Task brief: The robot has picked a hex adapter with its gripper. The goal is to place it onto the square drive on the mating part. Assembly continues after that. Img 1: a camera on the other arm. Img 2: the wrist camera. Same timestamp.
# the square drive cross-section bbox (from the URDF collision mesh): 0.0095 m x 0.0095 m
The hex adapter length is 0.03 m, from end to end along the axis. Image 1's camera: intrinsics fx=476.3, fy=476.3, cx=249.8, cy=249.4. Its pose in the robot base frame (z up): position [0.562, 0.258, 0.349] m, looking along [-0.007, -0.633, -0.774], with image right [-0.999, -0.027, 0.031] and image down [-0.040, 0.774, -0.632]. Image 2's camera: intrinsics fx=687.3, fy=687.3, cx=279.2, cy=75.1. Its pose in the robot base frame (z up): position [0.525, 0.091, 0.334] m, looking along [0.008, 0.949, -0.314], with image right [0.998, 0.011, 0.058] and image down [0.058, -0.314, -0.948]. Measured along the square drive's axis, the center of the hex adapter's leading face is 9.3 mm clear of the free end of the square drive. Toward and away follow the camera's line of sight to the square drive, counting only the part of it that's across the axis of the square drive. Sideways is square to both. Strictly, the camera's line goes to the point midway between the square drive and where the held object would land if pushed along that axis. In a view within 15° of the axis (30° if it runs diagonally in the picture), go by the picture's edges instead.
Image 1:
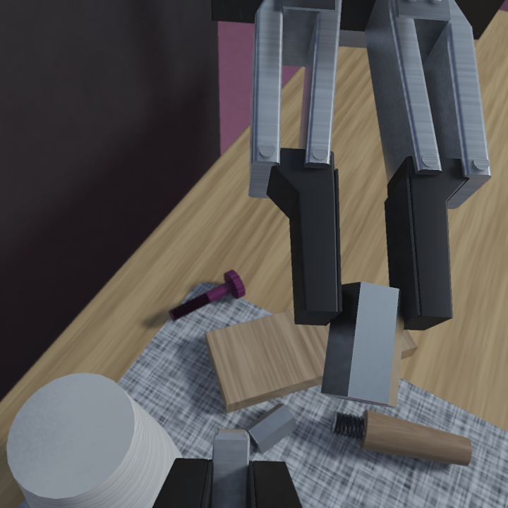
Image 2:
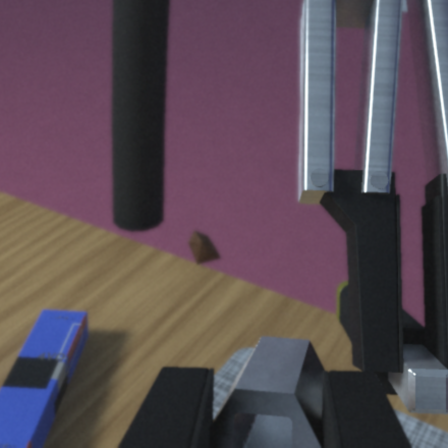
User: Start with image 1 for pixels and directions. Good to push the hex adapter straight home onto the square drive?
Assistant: No. Tilt the hex adapter's back end 8° left and 7° towards the camera, pivoting on its leading end. Shift the hex adapter 33.4 mm left. Then guide it straight on.
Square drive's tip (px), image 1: (231, 431)
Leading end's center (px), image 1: (358, 401)
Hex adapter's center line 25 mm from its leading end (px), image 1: (368, 309)
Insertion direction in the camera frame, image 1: [-0.04, 0.98, -0.20]
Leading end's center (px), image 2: (284, 380)
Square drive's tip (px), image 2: (430, 392)
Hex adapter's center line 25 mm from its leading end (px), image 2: (266, 432)
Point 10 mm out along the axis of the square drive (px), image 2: (441, 406)
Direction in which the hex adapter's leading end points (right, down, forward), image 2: [0.13, 0.07, 0.99]
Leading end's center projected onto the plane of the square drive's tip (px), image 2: (283, 369)
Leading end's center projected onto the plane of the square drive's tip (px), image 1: (358, 438)

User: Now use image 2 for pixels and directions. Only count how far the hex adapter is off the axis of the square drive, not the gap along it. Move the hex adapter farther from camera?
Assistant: Yes

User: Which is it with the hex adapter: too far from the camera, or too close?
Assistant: Too close to the camera, 18.9 mm.

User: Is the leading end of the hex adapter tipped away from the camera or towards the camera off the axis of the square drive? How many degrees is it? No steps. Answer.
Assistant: Towards, 1°
